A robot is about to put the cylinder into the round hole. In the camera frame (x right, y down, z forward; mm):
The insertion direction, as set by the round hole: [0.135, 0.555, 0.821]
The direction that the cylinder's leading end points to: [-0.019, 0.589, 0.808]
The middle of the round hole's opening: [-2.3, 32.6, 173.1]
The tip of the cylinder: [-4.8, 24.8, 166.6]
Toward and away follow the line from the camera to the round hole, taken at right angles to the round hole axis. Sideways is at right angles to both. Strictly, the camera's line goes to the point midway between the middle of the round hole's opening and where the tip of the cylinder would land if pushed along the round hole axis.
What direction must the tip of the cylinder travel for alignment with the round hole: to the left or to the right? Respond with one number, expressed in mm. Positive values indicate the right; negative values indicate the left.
0.2

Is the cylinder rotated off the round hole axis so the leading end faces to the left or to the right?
Left

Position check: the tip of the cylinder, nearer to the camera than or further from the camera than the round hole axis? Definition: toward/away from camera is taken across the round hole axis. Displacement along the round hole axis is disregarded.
Further
